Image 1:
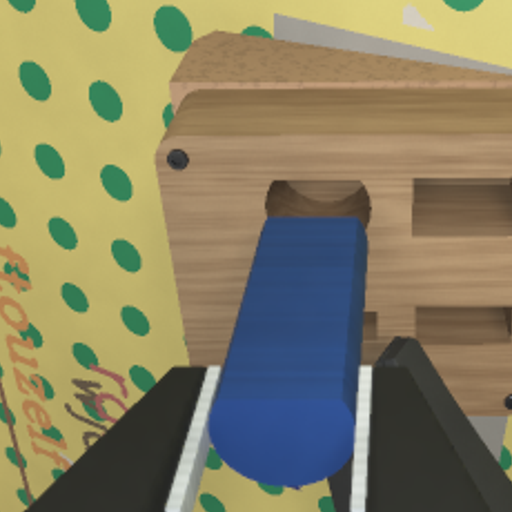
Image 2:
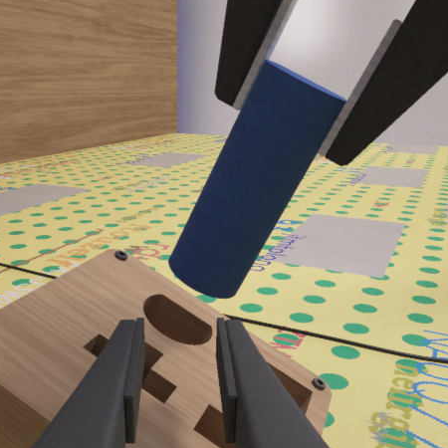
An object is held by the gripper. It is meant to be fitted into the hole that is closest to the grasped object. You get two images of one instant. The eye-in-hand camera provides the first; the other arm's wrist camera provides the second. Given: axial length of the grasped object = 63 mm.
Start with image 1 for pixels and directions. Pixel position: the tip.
(314, 245)

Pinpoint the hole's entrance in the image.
(318, 208)

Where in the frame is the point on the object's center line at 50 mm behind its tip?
(290, 383)

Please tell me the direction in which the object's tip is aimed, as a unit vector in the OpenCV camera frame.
[0.00, -0.56, 0.83]

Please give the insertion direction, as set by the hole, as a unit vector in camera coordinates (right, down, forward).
[-0.02, -0.58, 0.82]

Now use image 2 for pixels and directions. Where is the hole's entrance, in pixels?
(178, 318)

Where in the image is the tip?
(203, 275)

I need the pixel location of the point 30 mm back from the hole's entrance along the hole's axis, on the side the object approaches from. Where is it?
(218, 244)

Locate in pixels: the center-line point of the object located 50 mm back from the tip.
(281, 127)

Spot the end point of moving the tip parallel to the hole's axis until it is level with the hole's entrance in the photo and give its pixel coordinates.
(179, 318)

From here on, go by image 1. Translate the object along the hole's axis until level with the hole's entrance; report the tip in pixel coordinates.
(319, 207)

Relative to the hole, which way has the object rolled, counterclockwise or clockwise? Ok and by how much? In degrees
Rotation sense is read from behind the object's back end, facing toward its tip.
0.0°

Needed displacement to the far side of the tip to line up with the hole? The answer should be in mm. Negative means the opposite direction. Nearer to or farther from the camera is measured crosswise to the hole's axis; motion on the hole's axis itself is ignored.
+0.5

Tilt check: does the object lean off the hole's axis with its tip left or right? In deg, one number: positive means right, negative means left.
+1.0

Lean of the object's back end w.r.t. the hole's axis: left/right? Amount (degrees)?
Left, 1.0°

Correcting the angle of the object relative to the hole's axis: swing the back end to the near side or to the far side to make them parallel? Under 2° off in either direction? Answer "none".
none
